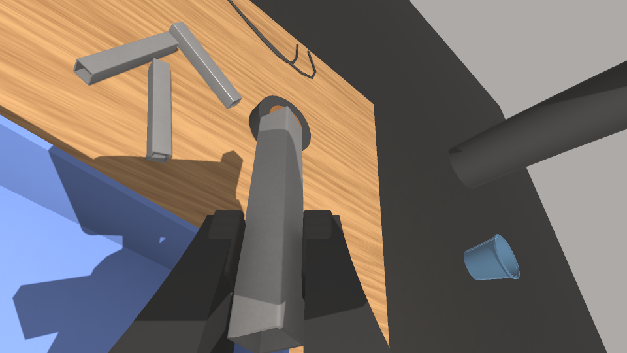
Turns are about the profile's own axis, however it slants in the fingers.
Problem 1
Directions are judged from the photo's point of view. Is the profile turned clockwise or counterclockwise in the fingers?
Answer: Counterclockwise
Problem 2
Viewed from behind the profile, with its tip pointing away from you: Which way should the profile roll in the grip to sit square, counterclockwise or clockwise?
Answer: Clockwise
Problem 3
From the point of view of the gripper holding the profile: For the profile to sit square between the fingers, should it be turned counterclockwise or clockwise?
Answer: Clockwise
